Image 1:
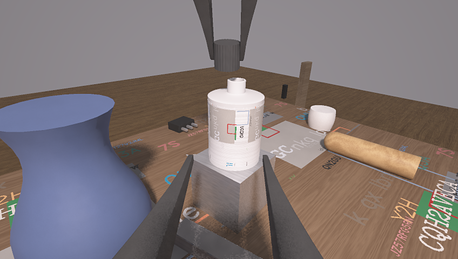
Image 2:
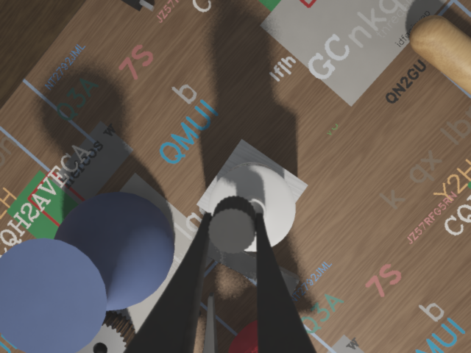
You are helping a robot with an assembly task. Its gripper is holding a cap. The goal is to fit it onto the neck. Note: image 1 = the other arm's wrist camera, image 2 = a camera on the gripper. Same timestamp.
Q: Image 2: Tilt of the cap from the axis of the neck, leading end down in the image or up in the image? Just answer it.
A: up

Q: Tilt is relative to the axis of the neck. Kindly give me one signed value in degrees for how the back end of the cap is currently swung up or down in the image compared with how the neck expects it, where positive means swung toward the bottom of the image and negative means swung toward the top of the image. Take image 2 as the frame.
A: +9°

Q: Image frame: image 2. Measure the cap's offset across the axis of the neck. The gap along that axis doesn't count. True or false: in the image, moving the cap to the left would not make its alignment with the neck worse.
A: False

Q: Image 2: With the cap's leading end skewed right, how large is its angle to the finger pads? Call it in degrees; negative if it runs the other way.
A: 0
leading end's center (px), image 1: (226, 67)
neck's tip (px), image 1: (236, 79)
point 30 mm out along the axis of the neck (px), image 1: (238, 40)
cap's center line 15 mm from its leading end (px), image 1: (227, 48)
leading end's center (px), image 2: (234, 215)
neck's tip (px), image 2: (251, 213)
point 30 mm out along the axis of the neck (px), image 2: (251, 225)
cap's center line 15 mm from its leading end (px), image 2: (232, 227)
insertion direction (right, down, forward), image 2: [0.05, -0.07, 1.00]
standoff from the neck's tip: 9.5 mm
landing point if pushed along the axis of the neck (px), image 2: (235, 212)
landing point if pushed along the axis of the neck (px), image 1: (226, 79)
